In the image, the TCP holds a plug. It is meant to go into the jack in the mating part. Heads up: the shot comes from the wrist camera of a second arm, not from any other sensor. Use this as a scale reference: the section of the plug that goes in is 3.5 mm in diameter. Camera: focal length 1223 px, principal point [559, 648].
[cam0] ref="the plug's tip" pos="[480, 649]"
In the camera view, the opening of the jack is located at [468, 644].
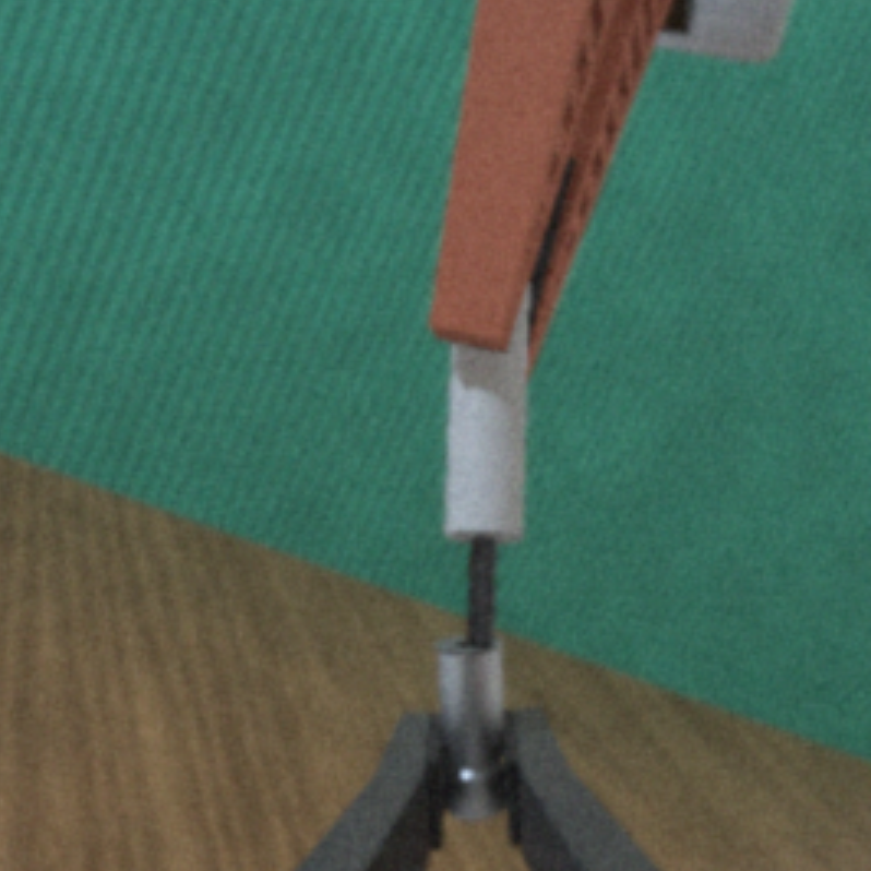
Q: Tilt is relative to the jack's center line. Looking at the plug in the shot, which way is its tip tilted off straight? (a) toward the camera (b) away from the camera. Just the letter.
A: a
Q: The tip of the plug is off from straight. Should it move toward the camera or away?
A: away
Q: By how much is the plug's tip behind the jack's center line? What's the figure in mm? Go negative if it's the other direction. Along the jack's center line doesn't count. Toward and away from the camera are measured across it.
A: -7
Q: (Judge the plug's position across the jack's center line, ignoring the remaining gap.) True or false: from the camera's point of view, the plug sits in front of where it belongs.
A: True
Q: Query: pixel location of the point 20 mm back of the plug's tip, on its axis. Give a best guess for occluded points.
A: [485, 489]
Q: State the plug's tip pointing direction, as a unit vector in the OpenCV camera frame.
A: [-0.02, 1.00, -0.10]
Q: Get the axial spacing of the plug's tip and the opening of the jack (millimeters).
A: 1
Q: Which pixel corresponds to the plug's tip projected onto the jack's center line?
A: [468, 636]
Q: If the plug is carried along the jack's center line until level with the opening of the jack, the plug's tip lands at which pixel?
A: [480, 657]
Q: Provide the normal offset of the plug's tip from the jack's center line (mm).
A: 7
